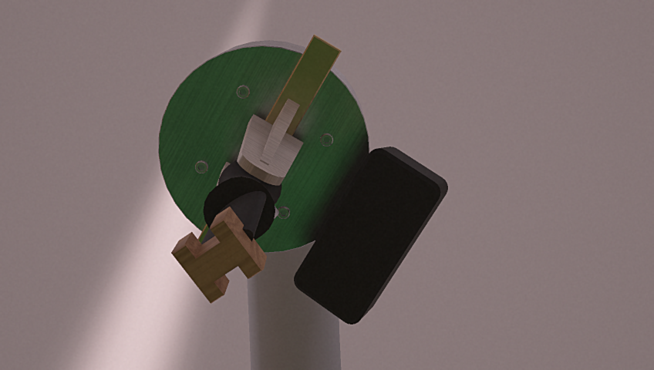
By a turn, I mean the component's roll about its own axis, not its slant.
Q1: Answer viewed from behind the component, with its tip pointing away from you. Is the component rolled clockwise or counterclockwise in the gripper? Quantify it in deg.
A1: 25 deg counterclockwise
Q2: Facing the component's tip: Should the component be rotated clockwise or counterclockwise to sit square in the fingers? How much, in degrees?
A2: 25 deg counterclockwise
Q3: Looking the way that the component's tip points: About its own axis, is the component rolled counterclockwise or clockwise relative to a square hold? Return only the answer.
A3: counterclockwise
